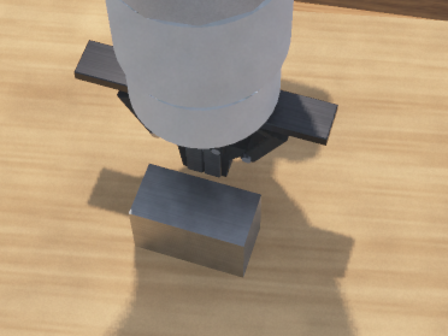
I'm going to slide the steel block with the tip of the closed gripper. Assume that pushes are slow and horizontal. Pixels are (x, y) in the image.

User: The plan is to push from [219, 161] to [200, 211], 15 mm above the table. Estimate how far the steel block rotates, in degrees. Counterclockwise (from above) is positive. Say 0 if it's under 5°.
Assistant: 0
